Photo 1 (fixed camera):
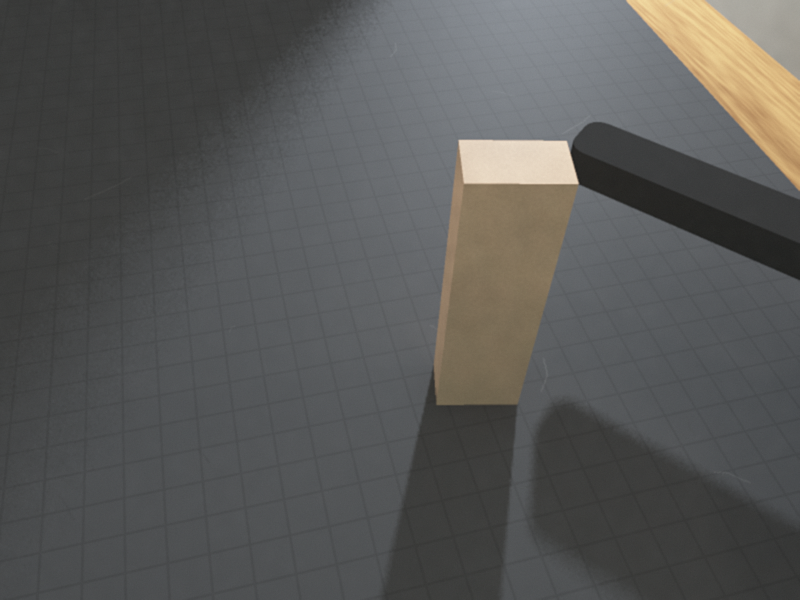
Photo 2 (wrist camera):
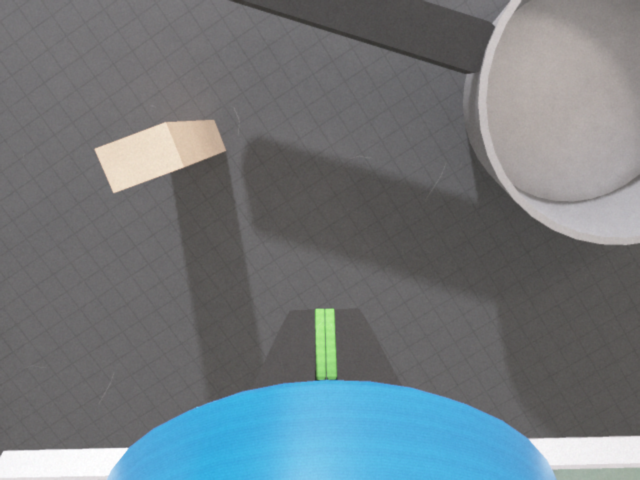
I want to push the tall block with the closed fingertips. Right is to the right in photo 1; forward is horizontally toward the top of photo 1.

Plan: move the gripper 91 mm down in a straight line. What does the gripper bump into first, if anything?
Nothing
